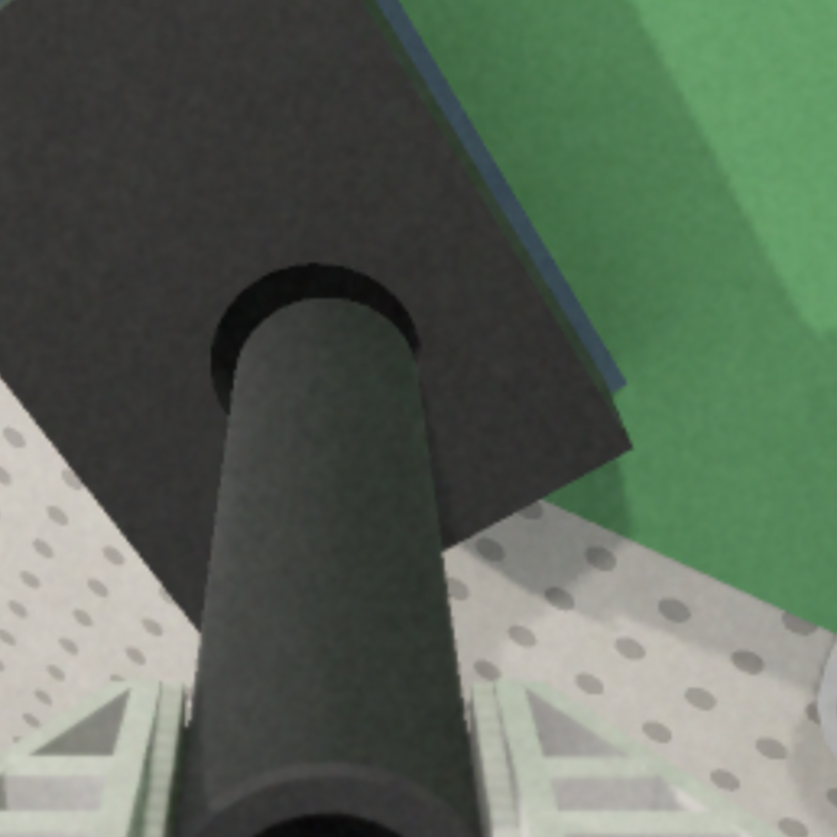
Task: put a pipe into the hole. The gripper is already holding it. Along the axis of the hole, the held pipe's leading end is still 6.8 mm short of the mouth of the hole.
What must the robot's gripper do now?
It's lined up and straight, so push it straight in.
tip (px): [326, 384]
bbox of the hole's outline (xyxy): [210, 263, 421, 460]
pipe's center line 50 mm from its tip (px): [327, 602]
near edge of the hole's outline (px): [316, 263]
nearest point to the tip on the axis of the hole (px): [315, 386]
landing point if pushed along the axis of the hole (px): [326, 363]
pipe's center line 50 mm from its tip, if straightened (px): [326, 601]
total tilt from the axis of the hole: 0°
